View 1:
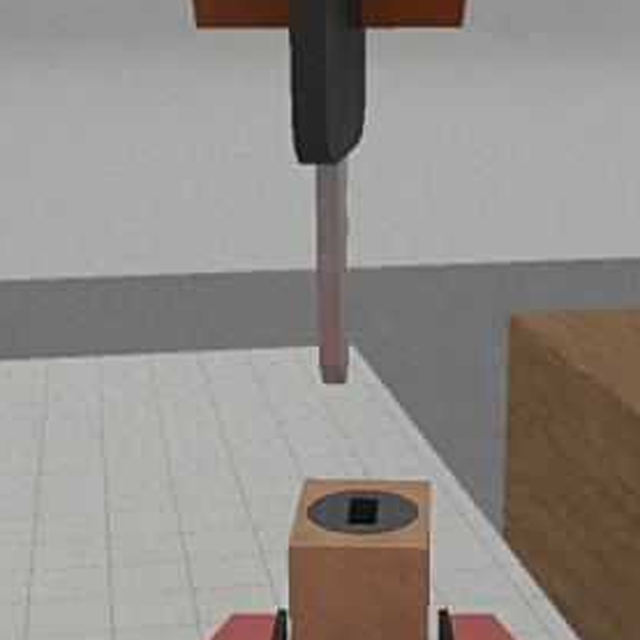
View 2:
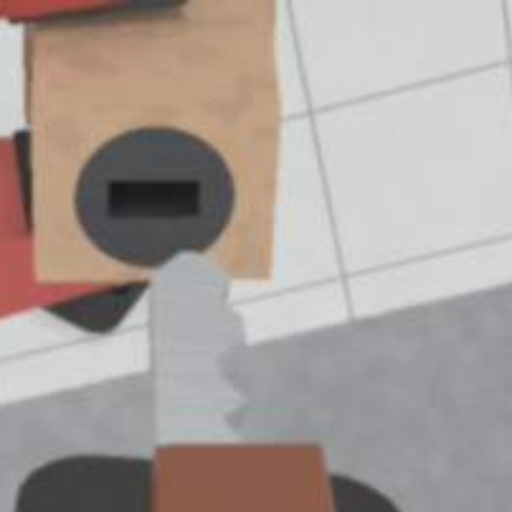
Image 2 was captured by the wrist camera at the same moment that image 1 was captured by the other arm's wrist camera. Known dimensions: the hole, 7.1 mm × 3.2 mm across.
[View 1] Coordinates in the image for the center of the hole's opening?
(362,511)

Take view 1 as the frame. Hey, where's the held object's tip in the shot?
(335,381)

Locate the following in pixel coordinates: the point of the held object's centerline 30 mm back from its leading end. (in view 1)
(331,96)

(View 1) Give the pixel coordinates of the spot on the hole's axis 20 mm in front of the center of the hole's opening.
(361,334)

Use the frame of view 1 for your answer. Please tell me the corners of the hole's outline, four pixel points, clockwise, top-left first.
(350,498), (378,499), (375,524), (346,524)

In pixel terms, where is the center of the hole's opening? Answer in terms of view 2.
(154,198)

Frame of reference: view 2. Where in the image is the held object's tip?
(193,267)

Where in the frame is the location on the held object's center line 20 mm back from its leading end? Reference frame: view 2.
(203,441)

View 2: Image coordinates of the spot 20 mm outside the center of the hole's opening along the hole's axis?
(159,352)

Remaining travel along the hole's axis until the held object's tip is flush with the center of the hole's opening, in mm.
14.1 mm

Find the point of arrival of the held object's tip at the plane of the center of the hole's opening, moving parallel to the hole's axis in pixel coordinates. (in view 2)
(187,163)

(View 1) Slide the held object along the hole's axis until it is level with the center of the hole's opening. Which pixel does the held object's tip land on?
(336,502)

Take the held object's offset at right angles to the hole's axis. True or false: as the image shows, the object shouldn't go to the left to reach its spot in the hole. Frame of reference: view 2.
False

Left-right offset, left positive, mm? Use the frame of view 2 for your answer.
-2.6 mm

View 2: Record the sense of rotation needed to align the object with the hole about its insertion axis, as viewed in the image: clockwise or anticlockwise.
anticlockwise

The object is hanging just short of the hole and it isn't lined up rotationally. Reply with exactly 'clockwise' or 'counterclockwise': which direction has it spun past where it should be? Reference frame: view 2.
clockwise

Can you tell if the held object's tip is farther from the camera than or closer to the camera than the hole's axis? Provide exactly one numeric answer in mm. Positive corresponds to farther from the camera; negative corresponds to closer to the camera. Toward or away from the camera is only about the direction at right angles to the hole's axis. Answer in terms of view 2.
-2.9

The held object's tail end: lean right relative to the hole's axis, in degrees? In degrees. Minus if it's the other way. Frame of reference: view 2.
0

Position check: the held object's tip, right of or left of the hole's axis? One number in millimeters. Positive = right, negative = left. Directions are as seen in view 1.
-2.8
